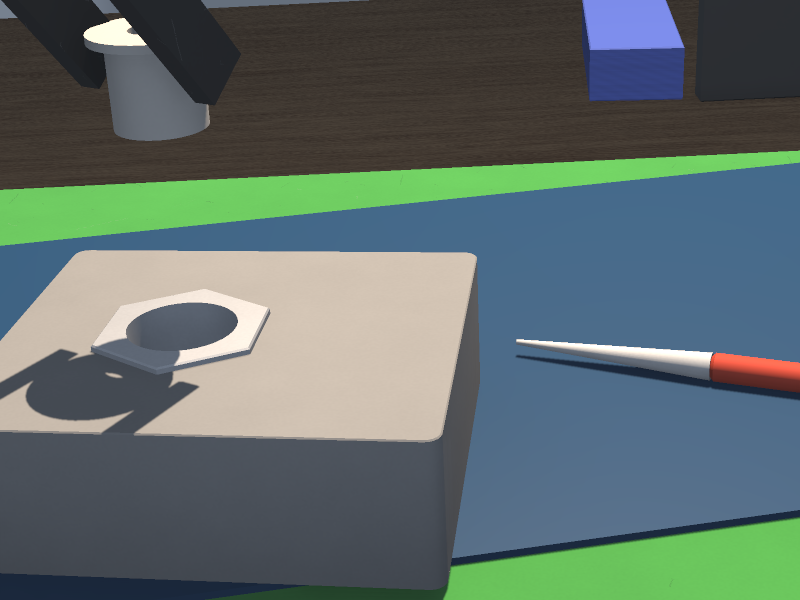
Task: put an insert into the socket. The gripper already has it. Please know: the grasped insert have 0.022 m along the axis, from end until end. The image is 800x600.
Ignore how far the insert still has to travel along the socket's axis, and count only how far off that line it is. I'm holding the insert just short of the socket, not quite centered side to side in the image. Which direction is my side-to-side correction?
Leftward.

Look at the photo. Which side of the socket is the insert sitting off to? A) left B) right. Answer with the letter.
B

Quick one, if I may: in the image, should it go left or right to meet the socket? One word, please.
left

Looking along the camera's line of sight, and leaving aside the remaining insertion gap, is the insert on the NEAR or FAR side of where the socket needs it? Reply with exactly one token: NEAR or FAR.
FAR

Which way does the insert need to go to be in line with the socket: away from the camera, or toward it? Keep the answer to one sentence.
It needs to go toward the camera.
